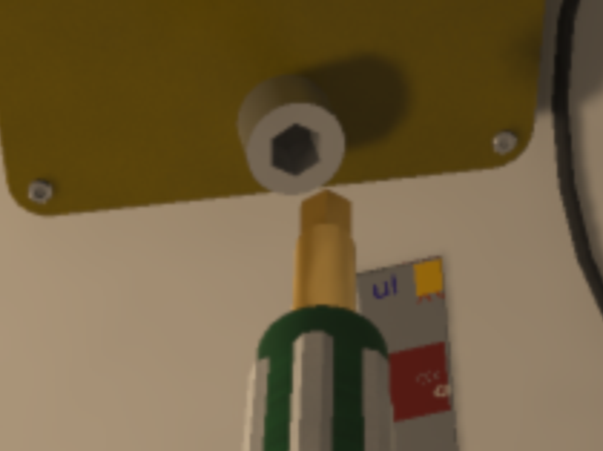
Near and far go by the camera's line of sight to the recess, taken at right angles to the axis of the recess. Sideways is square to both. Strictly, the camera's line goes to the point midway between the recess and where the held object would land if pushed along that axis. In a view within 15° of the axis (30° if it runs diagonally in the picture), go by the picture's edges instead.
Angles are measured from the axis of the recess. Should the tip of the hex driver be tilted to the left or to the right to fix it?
The tip should be tilted to the left.
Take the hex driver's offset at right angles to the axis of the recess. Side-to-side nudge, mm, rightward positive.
-0.9 mm
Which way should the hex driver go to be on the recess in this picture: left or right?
left
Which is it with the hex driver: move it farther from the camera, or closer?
Move it farther from the camera, 0.9 mm.
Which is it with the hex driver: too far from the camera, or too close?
Too close to the camera, 0.9 mm.
